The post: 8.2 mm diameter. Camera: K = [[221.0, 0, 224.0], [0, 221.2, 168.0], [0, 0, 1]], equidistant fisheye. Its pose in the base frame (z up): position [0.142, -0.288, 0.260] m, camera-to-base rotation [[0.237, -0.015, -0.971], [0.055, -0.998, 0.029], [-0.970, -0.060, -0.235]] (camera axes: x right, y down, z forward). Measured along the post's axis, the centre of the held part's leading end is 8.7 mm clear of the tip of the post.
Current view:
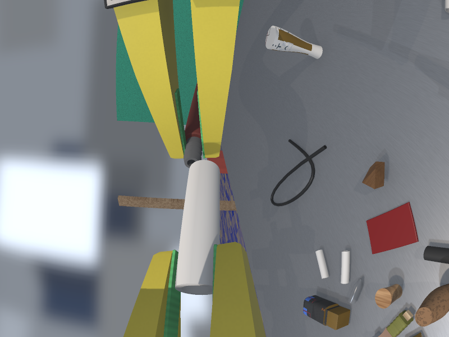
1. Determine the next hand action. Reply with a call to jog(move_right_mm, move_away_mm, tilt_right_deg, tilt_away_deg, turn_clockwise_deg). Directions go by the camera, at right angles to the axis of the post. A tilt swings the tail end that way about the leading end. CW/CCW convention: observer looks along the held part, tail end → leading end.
jog(-5.7, 4.6, 0, 0, 0)
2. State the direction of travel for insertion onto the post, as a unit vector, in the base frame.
[-0.70, 0.71, -0.12]
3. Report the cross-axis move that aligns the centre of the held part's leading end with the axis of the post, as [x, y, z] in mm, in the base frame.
[-3.9, -3.0, 5.4]
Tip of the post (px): (191, 163)
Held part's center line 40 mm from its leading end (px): (198, 269)
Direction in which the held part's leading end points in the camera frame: [-0.01, -0.69, 0.73]
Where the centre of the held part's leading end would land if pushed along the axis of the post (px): (205, 156)
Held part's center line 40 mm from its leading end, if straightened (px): (198, 269)
